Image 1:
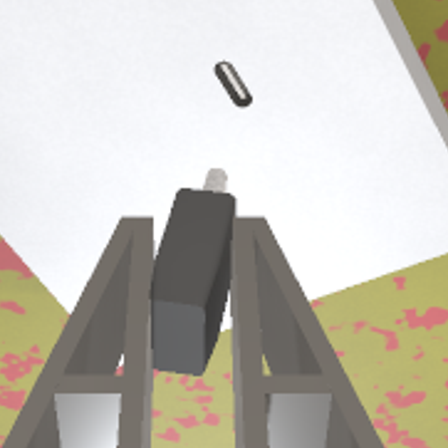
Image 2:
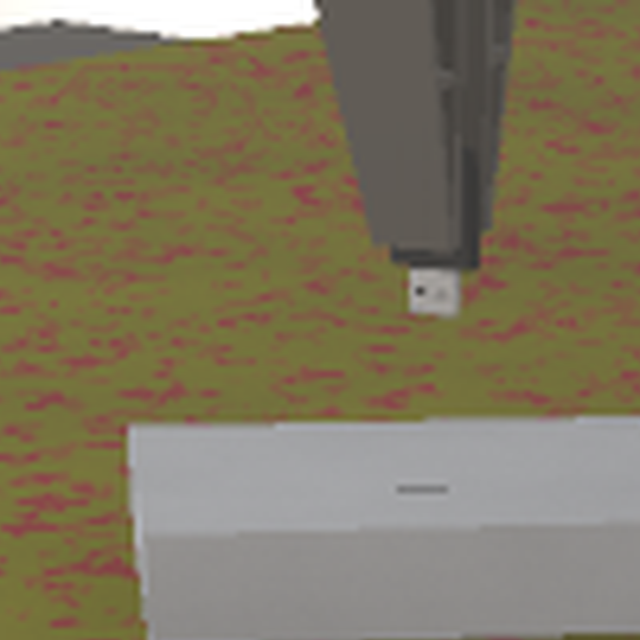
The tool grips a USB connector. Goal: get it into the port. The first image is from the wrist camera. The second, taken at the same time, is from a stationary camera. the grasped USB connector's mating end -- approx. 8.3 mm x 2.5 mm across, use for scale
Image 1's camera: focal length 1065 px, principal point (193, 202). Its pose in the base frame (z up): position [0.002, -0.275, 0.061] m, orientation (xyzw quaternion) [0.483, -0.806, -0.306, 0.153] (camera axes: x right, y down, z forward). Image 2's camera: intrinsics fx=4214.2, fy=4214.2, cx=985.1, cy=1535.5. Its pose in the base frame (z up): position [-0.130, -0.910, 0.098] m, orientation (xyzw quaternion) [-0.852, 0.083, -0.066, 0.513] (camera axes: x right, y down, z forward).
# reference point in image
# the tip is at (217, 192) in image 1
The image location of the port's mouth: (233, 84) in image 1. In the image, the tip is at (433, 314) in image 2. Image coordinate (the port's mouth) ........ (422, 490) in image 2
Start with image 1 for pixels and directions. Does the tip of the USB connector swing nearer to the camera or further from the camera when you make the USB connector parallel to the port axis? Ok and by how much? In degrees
0°
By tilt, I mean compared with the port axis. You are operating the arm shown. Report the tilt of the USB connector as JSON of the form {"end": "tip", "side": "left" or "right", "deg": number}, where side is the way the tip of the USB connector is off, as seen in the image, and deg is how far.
{"end": "tip", "side": "right", "deg": 8}
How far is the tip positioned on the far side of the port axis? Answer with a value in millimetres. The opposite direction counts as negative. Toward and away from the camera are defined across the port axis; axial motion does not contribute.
-2.2
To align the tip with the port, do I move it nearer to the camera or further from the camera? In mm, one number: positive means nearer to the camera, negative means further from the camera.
-2.2
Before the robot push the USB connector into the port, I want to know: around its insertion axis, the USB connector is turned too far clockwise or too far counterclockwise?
Too far clockwise
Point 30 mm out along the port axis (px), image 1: (228, 219)
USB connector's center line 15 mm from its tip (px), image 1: (194, 275)
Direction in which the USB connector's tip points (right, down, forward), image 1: [0.19, -0.63, 0.75]
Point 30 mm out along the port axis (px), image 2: (416, 299)
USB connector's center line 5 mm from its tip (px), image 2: (434, 281)
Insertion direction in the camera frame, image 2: [-0.03, 0.89, 0.46]
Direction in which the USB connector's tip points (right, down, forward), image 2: [-0.07, 0.94, 0.34]
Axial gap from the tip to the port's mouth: 27.6 mm
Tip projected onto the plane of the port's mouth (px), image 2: (439, 490)
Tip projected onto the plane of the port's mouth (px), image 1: (223, 71)
